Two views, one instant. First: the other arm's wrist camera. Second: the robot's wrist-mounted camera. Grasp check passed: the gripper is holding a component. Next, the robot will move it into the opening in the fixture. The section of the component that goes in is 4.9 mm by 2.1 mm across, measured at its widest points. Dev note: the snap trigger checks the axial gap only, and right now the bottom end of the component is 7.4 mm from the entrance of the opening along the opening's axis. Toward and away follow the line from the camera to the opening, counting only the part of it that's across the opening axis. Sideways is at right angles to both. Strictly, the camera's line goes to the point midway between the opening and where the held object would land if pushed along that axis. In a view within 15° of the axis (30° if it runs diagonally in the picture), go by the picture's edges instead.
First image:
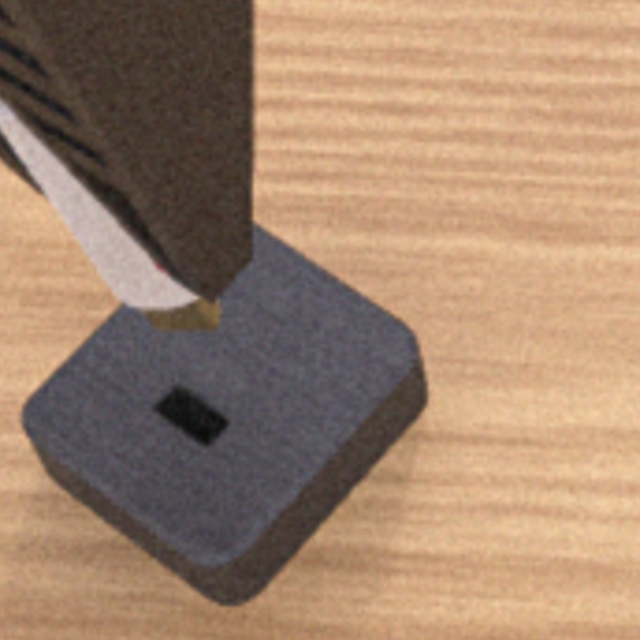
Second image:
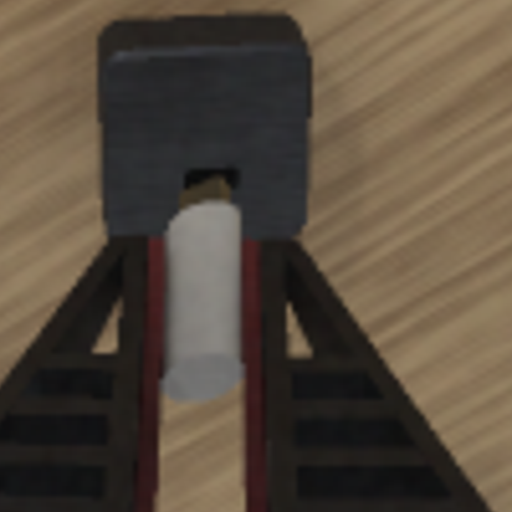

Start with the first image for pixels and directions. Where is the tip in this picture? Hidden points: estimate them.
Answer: (188, 318)
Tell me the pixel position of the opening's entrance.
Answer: (191, 414)
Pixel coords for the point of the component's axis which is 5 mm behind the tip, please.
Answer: (164, 282)
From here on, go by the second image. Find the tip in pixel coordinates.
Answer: (204, 191)
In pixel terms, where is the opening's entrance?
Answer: (211, 181)
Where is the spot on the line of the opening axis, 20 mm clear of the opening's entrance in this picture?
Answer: (235, 290)
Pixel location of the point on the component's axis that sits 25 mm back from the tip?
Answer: (202, 357)
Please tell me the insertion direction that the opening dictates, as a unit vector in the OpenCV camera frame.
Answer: [-0.09, -0.32, 0.94]
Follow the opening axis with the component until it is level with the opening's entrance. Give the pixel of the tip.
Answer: (196, 153)
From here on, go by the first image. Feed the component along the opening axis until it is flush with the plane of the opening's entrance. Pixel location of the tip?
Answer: (207, 370)
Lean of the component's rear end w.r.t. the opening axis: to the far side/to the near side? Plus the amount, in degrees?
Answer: Far side, 4 degrees
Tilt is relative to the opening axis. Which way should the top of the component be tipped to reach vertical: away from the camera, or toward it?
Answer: toward
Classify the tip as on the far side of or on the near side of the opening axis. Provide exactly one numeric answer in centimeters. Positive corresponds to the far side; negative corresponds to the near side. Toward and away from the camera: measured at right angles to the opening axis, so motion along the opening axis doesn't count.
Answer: 0.30
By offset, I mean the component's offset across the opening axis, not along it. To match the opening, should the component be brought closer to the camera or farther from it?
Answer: Closer
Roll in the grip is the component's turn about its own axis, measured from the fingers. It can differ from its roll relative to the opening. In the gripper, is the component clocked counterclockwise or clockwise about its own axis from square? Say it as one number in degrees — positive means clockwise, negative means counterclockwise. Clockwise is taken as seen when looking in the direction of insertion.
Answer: -29
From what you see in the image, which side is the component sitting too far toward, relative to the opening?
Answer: The right
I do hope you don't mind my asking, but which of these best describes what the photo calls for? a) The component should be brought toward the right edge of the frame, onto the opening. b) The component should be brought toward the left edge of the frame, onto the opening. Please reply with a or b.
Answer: b
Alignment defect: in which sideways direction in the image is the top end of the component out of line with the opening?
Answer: Left
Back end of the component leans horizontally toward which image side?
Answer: Left
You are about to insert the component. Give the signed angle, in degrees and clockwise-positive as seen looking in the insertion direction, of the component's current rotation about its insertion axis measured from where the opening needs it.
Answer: -29°
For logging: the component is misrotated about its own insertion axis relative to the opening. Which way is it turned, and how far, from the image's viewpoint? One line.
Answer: counterclockwise 29 degrees
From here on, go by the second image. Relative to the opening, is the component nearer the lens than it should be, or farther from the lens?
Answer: Nearer
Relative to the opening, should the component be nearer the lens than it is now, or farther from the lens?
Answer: Farther
